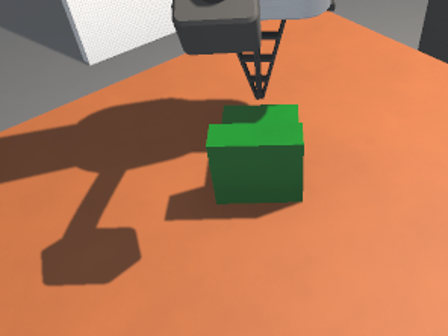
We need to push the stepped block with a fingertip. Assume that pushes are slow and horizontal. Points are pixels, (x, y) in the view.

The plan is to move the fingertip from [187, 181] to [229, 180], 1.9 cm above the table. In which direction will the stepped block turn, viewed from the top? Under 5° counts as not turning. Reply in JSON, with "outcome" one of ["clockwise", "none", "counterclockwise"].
{"outcome": "counterclockwise"}
